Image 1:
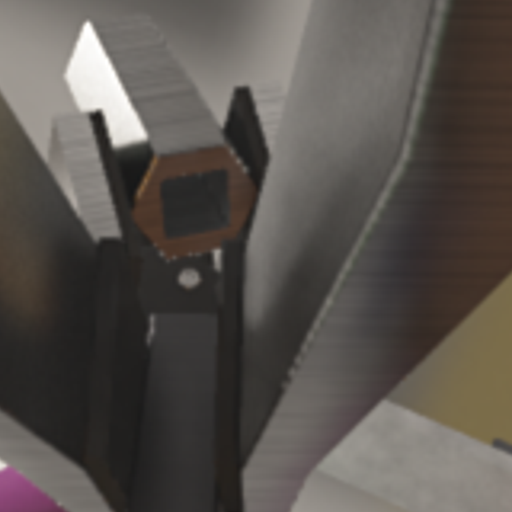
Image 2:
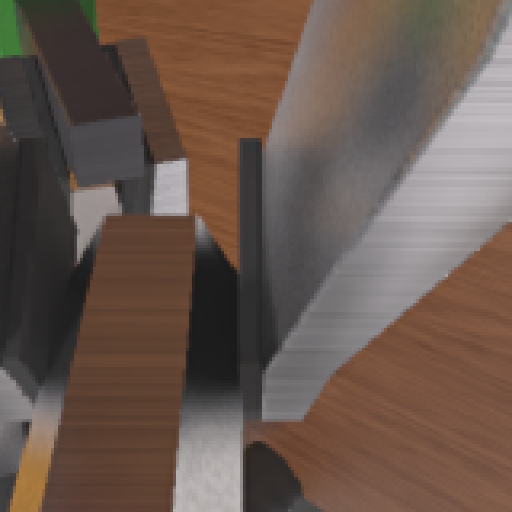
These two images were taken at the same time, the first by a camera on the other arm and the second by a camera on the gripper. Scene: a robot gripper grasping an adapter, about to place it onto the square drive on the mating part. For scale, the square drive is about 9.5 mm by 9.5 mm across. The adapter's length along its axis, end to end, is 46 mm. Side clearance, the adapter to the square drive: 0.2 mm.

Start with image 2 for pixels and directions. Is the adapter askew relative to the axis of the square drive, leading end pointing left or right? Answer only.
right

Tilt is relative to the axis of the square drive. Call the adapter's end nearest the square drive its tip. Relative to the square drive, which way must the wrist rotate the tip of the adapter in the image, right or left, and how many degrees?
Left, 17.7 degrees

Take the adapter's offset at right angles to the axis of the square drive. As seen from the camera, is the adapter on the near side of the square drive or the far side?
near

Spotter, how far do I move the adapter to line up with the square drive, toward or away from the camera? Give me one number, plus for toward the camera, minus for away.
-0.8 mm

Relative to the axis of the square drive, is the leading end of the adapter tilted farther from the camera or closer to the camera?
farther
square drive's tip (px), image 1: (193, 342)
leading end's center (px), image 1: (196, 204)
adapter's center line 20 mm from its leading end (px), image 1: (160, 137)
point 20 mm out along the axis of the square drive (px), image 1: (202, 240)
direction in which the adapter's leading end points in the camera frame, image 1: [0.34, 0.66, -0.67]
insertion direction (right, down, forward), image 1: [0.00, 0.75, -0.66]
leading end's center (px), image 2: (155, 279)
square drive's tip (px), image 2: (108, 151)
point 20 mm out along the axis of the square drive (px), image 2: (148, 237)
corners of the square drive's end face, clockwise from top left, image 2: (69, 126), (141, 114), (145, 175), (76, 188)
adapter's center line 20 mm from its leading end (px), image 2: (140, 397)
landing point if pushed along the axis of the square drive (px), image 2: (97, 151)
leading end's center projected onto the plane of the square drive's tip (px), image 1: (181, 344)
